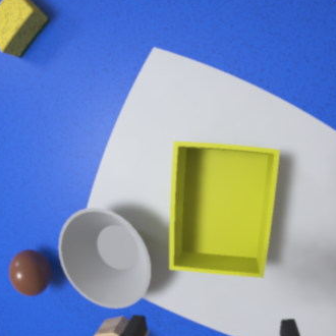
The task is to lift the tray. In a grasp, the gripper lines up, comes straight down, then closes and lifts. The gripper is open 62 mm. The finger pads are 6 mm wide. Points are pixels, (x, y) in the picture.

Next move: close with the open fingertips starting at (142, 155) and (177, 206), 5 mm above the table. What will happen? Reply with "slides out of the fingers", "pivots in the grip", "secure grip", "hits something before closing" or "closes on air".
hits something before closing
